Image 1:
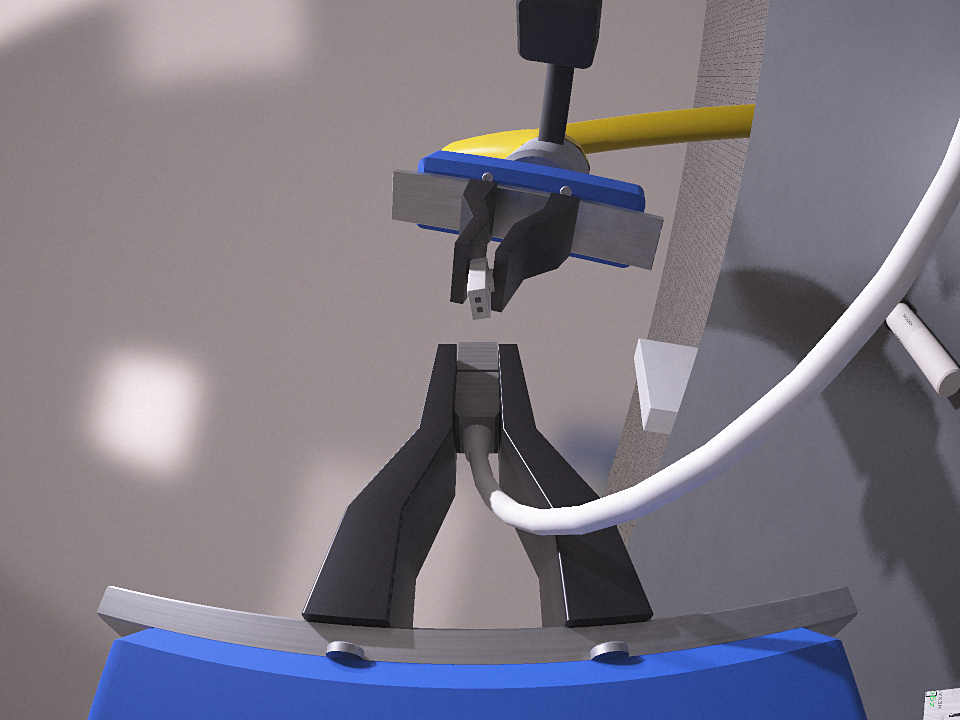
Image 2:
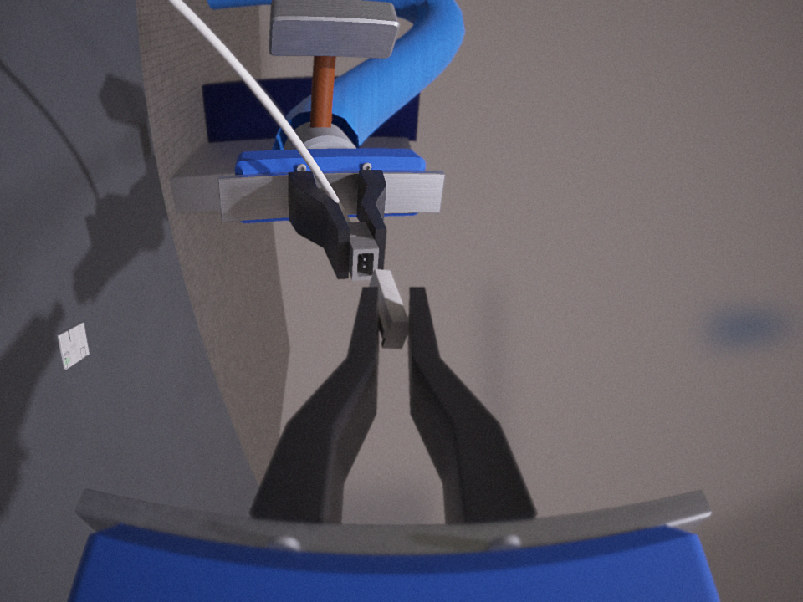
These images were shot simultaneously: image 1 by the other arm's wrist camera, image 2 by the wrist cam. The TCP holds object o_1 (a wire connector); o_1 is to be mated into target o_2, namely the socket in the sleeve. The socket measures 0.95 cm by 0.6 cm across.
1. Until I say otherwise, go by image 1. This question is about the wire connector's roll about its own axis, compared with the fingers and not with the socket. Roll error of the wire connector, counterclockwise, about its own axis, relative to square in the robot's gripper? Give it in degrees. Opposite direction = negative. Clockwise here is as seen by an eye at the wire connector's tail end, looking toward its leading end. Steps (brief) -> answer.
Across its leading end, its midline runs from [469, 306] to [488, 303]
Square in the fingers, that would run from [469, 303] to [488, 305]
So it's rolled about 16° clockwise
=> -16

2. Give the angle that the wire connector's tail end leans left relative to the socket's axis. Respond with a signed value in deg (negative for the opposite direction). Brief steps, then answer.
Leading end at [479, 304]
20 mm back along its center line: [480, 279]
If it were straight, that would be at [479, 272]
The difference has a component of 0.9 px right
At about 3.21 px/mm, that's 0.9 / 3.21 = 0.3 mm
Its tail end leans asin(0.3 / 20) = 1° that way, so its leading end points left
=> -1

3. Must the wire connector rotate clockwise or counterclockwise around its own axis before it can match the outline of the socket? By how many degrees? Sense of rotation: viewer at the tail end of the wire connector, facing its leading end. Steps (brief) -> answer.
Across its leading end, its midline runs from [469, 306] to [488, 303]
Matched to the socket, that would run from [469, 304] to [488, 304]
So it's rolled about 10° clockwise
=> counterclockwise, 10°

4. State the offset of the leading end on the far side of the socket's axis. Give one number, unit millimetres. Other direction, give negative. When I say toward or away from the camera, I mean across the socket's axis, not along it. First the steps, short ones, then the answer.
Image 1: leading end at [479, 304], socket at [477, 363]
Image 2: leading end at [378, 280], socket at [365, 264]
Let g be the gap along the axis, d the offset away from image 1's camera, and s the offset to the right in image 1
s ≈ 0.1 mm
In image 1 it looks 16.2 mm out along the axis: 0.6 g - 0.8 d = 16.2
In image 2 it looks 6.3 mm out along the axis: 0.52 g + 0.79 d - 0.33 s = 6.3
Solving: g = 20.1 mm, d = -5.2 mm
=> -5.2

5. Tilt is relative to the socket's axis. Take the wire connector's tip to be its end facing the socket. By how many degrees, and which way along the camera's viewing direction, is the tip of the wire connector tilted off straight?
7° toward the camera
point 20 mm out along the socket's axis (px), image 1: [478, 320]
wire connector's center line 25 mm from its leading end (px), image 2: [397, 335]
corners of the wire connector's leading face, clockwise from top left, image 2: [373, 268], [390, 270], [382, 292], [366, 291]
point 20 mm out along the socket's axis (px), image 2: [377, 294]
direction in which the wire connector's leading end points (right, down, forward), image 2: [-0.24, -0.65, 0.72]
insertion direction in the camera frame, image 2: [-0.27, -0.55, 0.79]
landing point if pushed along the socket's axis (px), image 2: [365, 252]
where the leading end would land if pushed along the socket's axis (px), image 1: [478, 346]

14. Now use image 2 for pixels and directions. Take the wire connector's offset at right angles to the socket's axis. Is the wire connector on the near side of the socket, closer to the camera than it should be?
Yes

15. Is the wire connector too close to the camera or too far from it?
Too close
